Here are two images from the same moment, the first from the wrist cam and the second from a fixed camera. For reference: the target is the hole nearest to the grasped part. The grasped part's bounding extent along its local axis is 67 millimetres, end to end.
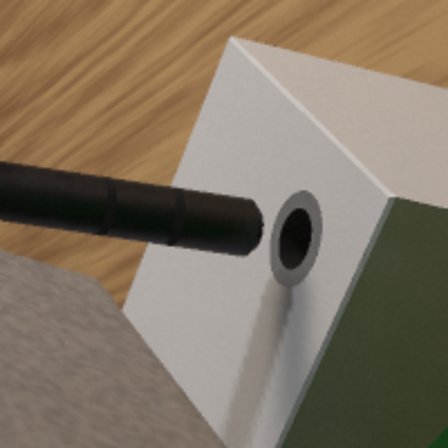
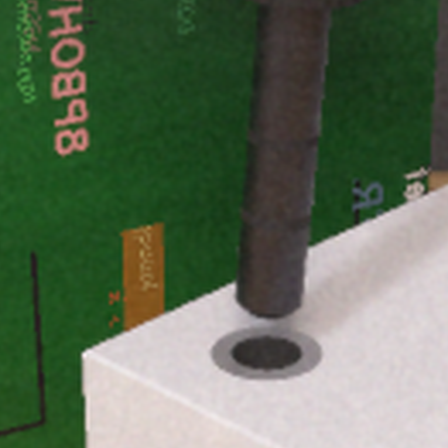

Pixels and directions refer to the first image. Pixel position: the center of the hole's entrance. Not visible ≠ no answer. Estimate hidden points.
(295, 238)

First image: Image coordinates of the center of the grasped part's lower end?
(254, 229)

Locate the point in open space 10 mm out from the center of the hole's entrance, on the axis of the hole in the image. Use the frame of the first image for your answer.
(208, 219)

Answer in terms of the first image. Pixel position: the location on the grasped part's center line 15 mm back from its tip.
(119, 208)

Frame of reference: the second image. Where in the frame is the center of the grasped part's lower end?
(267, 309)

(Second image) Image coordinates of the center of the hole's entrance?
(266, 353)

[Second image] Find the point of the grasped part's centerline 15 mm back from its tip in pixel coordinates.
(281, 154)

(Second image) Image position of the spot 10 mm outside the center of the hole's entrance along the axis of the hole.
(267, 256)

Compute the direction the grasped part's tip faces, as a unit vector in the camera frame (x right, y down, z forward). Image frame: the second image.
[-0.07, 0.83, 0.56]

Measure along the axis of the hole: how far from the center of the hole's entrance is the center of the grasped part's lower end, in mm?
5 mm

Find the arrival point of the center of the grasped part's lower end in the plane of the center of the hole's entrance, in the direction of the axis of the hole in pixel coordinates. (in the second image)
(267, 353)

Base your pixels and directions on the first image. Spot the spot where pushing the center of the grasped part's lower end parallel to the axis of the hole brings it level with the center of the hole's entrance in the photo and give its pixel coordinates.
(294, 238)

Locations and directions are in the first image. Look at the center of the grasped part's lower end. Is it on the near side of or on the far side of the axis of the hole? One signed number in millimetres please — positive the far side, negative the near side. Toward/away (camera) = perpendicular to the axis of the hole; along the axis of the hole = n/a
0

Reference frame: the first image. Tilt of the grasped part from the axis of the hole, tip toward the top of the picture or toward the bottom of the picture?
Up

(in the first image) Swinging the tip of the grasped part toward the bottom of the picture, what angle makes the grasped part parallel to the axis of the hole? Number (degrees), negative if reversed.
4

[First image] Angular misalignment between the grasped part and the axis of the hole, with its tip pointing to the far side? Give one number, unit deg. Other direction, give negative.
-3

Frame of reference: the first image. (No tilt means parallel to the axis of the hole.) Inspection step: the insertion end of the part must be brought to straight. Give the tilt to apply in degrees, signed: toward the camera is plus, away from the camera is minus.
-3°
